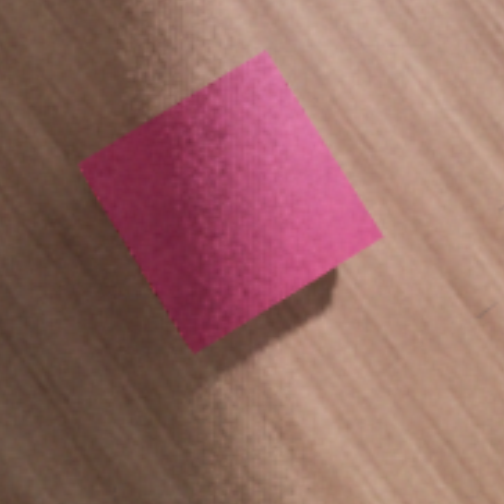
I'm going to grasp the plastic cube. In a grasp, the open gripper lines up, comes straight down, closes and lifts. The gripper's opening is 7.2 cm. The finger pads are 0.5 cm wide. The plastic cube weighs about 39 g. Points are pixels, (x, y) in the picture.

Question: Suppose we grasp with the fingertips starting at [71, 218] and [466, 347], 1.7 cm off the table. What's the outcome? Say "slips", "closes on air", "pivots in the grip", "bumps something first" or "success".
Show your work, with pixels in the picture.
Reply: Way in: clear.
The fingers overlap it by 1.8 cm from their tips.
They meet a corner or a slope.
That's too steep for friction to hold.
Answer: slips
